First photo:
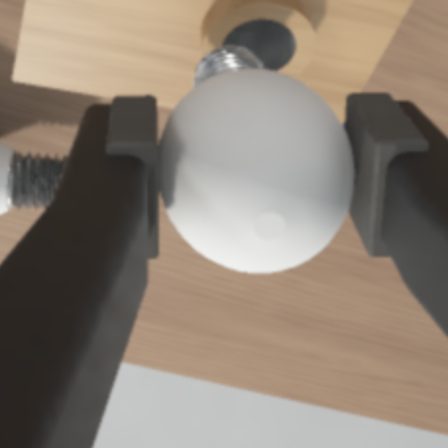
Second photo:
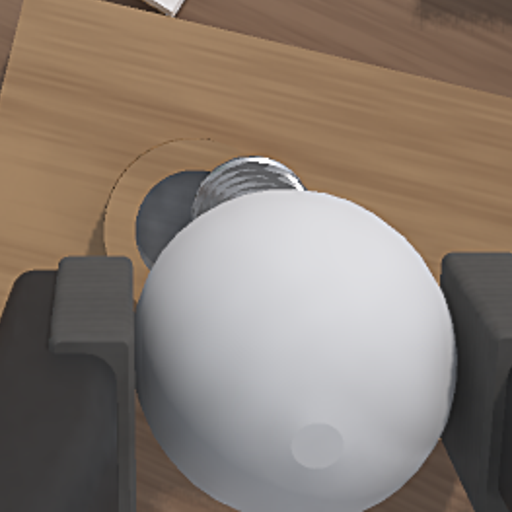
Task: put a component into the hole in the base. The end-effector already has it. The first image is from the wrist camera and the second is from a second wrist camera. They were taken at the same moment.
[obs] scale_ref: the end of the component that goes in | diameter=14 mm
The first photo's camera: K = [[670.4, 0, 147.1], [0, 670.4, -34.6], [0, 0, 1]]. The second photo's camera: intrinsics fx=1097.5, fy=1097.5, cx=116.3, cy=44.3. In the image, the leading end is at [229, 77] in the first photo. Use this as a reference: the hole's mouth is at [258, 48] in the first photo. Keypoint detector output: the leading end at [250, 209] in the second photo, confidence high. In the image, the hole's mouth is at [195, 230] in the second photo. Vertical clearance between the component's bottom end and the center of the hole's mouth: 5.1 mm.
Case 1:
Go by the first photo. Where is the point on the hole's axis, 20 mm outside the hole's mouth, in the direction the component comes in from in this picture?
[274, 125]

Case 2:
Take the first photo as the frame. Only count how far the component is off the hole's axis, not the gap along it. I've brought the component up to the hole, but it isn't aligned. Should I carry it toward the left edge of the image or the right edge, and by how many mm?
The right edge, 7 mm

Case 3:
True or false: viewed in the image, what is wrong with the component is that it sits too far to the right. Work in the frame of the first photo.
False

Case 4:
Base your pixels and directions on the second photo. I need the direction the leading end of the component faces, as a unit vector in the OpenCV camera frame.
[0.00, -0.26, 0.97]

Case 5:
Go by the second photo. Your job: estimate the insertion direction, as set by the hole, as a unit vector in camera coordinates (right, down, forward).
[0.01, 0.07, 1.00]

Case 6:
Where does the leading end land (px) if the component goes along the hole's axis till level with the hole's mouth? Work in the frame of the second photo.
[245, 206]

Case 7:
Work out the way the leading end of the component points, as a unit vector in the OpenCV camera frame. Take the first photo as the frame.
[0.00, -0.26, 0.97]

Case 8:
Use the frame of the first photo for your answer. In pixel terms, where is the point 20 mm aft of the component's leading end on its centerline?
[243, 129]

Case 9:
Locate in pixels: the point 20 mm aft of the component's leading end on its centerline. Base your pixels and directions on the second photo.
[273, 291]

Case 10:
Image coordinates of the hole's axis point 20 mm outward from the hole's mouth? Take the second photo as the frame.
[208, 250]

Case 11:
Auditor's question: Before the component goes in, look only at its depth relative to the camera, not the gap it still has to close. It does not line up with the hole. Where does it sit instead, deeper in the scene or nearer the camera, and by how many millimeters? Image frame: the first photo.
Deeper in the scene, 2 mm

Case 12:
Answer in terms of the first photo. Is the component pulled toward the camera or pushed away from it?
pushed

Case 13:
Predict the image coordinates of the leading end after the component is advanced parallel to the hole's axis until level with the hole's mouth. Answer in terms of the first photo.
[226, 59]

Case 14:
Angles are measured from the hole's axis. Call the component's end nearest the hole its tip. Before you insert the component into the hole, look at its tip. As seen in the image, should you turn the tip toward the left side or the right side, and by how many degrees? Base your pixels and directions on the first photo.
The right side, 4 degrees

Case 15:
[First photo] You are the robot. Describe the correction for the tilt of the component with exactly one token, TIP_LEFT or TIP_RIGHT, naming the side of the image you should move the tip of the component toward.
TIP_RIGHT

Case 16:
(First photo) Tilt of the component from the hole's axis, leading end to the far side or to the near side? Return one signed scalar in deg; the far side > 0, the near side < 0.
18

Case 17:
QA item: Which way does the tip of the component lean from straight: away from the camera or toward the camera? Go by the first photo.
The tip leans 18° away from the camera.

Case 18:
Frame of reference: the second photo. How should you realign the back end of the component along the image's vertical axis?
Tilt it up

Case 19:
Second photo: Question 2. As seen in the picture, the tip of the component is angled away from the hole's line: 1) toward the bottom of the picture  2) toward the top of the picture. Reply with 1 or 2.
2
